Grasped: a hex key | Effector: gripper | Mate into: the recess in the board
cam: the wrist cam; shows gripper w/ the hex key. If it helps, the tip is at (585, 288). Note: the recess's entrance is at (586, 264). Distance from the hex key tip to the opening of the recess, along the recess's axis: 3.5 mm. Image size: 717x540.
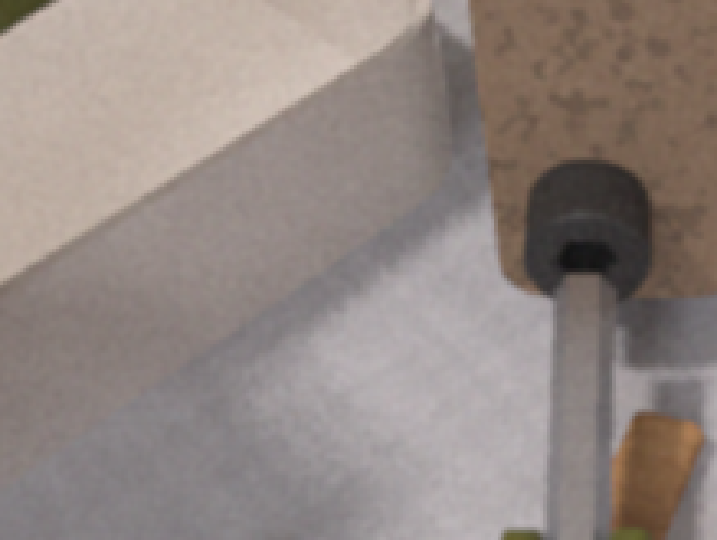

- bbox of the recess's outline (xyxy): [556, 243, 616, 284]
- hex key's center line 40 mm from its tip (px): (577, 526)
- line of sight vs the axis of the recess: 45°
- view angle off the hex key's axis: 53°
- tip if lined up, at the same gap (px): (585, 281)
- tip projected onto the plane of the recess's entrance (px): (586, 271)
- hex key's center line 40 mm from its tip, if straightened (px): (575, 507)
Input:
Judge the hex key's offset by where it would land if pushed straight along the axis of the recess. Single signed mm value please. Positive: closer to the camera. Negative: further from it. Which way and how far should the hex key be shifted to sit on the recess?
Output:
1.4
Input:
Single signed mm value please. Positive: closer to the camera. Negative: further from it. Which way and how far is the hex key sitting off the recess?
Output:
-1.4
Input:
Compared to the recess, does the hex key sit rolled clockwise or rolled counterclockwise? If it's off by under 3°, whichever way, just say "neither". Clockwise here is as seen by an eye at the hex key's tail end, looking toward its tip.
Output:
neither
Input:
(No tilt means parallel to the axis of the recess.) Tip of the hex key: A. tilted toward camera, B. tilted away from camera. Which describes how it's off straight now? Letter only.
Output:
A
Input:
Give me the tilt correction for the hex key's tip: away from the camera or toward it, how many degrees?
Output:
Away from the camera, 7°
